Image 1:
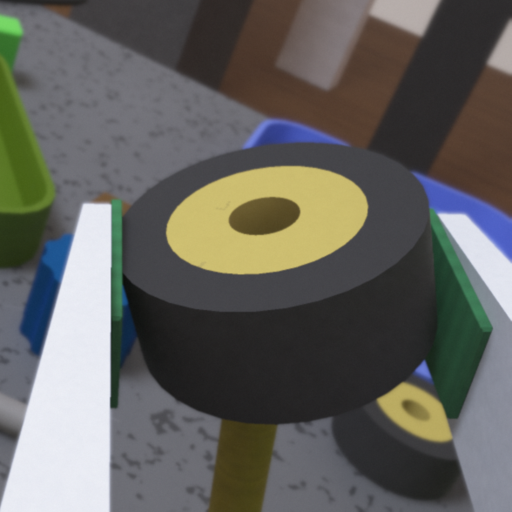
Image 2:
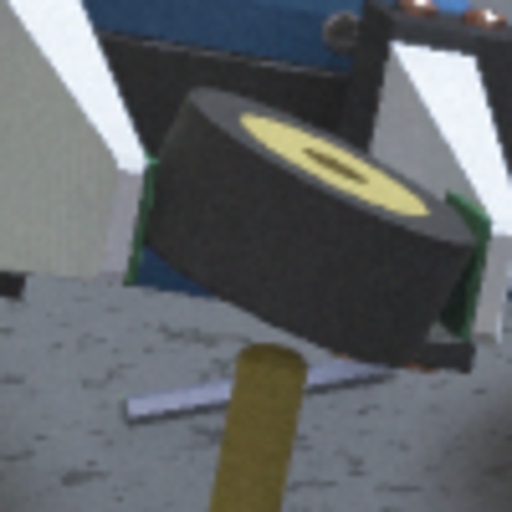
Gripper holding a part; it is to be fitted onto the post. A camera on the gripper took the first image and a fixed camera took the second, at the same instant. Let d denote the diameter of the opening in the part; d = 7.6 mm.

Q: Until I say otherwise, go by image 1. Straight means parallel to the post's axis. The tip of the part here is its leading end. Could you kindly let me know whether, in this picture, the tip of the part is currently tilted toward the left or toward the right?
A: The tip is tilted toward the right.
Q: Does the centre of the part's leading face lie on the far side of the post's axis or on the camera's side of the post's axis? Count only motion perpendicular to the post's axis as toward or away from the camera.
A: Camera's side
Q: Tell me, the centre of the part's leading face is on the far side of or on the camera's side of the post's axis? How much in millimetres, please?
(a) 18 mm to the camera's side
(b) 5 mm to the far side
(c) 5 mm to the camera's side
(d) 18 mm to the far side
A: c
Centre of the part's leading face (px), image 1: (283, 324)
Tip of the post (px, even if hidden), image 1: (265, 323)
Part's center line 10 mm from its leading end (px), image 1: (270, 252)
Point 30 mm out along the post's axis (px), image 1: (303, 96)
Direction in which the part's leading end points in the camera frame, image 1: [0.24, 0.85, 0.46]
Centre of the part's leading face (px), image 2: (269, 292)
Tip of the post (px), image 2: (275, 350)
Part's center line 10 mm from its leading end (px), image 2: (313, 206)
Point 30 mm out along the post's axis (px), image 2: (331, 64)
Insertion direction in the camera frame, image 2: [-0.20, 0.94, 0.27]
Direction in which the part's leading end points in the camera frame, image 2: [-0.46, 0.86, 0.21]
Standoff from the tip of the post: 4 mm
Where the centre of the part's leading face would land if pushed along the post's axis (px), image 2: (261, 334)
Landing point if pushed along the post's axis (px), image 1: (278, 354)
